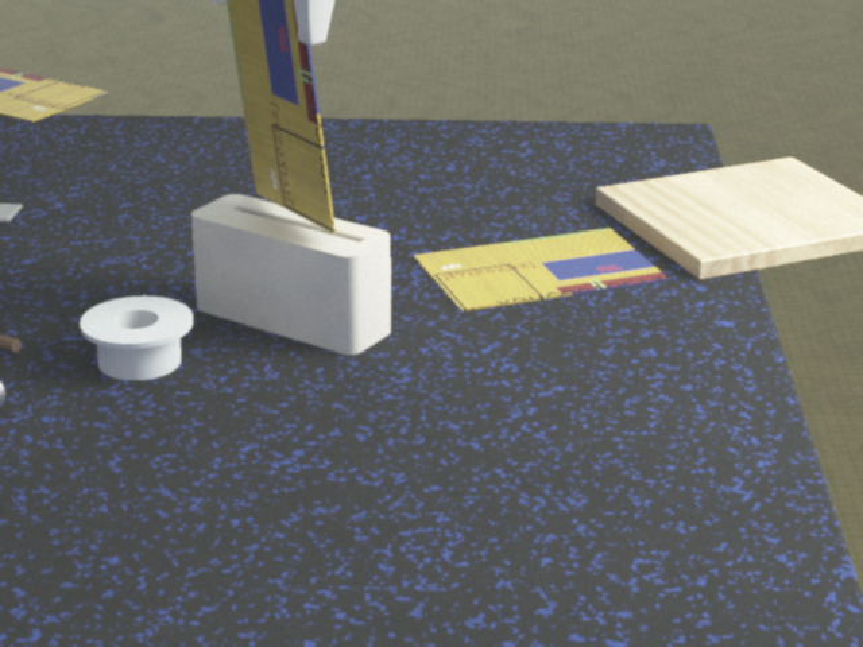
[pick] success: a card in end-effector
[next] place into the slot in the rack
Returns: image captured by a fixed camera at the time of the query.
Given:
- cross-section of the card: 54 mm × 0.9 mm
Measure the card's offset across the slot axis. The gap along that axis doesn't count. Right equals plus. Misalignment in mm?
-1 mm
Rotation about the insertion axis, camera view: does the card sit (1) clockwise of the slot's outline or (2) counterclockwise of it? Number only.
1
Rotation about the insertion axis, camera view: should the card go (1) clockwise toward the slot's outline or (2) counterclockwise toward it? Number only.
2
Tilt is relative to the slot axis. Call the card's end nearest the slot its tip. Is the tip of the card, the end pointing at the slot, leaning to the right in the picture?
Yes
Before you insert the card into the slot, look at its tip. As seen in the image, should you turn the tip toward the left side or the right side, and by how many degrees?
The left side, 6.0 degrees
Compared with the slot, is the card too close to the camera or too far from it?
Too far
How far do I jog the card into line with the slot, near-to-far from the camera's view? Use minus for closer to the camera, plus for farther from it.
-3 mm
